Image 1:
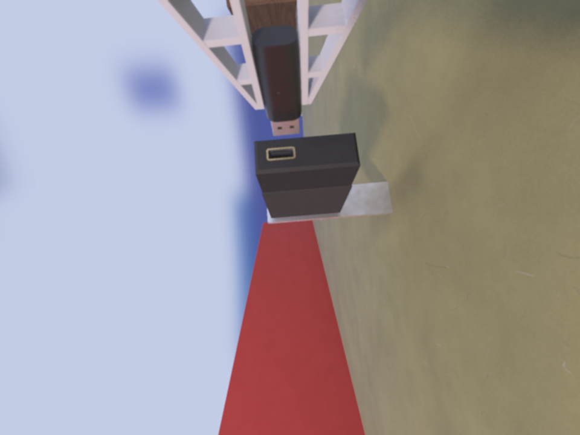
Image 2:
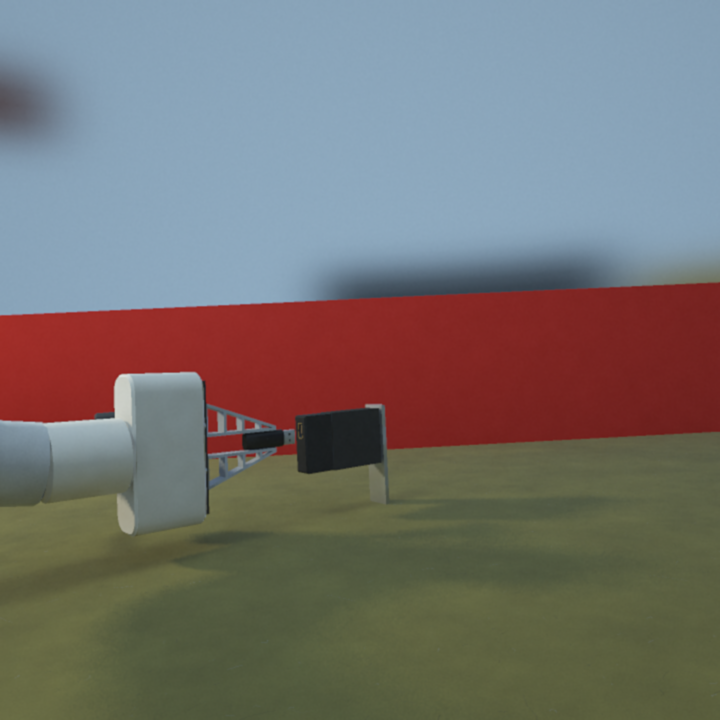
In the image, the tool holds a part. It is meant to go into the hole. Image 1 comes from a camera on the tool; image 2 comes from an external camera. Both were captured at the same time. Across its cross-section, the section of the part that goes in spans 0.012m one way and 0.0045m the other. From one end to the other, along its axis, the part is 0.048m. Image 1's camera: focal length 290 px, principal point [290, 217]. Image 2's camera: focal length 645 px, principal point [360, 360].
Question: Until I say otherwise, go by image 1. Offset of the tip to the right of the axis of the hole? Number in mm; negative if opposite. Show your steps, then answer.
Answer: Tip at [286, 130], hole at [280, 153]
Gap along the axis ≈ 10.3 mm
Pushed straight in, it lands at [287, 142]
Its miss has a component of 7.8 px to the right
Scale that way ≈ 2.05 px/mm
Offset = 7.8 / 2.05 = 3.8 mm
So: 3.8
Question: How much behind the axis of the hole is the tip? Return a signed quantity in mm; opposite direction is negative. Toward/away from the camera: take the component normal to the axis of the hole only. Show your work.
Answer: Image 1: tip at [286, 130], hole at [280, 153]
Image 2: tip at [293, 436], hole at [300, 430]
Let g be the gap along the axis, d the offset away from image 1's camera, and s the offset to the right in image 1
s ≈ 3.8 mm
In image 1 it looks 9.7 mm out along the axis: 0.47 g + 0.88 d - 0.03 s = 9.7
In image 2 it looks 6.1 mm out along the axis: 0.86 g - 0.51 d + 0.04 s = 6.1
Solving: g = 10.3 mm, d = 5.7 mm
So: 5.7
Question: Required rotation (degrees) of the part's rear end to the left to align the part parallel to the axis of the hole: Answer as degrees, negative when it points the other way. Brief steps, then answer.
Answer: Tip at [286, 130]
30 mm back along its center line: [280, 81]
If it were straight, that would be at [282, 84]
The difference has a component of 1.6 px to the left
At about 2.8 px/mm, that's 1.6 / 2.8 = 0.6 mm
Its rear end leans asin(0.6 / 30) = 1° that way, so its tip points to the right
So: -1
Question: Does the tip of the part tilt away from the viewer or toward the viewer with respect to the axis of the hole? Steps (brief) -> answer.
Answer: Tip at [286, 130]
30 mm back along its center line: [280, 81]
If it were straight, that would be at [282, 84]
The difference has a component of 3.7 px away from the viewer
At about 2.36 px/mm, that's 3.7 / 2.36 = 1.6 mm
Its rear end leans asin(1.6 / 30) = 3° that way, so its tip points toward the viewer
So: Toward
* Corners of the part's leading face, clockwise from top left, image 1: [273, 127], [299, 125], [299, 133], [273, 136]
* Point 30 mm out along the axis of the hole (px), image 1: [275, 116]
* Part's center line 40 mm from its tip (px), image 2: [253, 440]
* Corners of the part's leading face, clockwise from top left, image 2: [292, 429], [294, 429], [295, 443], [292, 443]
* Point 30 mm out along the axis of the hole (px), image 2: [270, 434]
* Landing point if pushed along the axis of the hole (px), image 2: [303, 435]
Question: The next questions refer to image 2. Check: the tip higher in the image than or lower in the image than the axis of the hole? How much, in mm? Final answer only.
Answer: Lower, 4.3 mm
